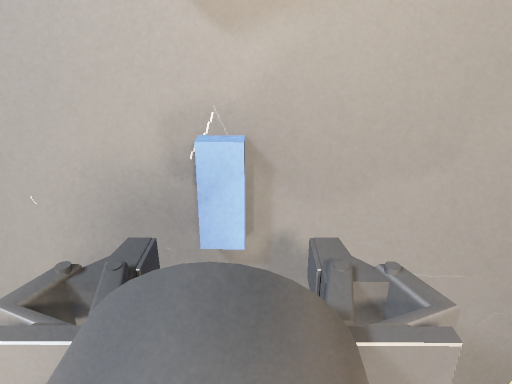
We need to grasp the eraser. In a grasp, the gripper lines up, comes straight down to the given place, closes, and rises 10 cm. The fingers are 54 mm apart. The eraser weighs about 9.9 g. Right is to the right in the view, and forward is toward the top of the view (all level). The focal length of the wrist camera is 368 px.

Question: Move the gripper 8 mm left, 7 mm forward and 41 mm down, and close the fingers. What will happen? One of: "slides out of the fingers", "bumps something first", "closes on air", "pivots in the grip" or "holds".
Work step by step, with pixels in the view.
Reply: Open fingertips: (163, 194) and (281, 194)
Their height above the table: 7 mm
Way in: clear.
The fingers overlap it by 5 mm from their tips.
Width at the pads: 20 mm
Once gripped, the pads press on it head-on.
Weight: about 9.9 g
Center of mass: (222, 193), 0 mm horizontally from the middle of where it's gripped
The pads can hold that.
Answer: holds

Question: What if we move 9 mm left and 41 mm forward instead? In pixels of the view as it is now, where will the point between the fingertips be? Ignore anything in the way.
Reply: (202, 148)

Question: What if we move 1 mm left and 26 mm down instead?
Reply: (235, 224)

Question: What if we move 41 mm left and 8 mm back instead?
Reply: (123, 275)

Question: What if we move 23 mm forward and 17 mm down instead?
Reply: (233, 181)
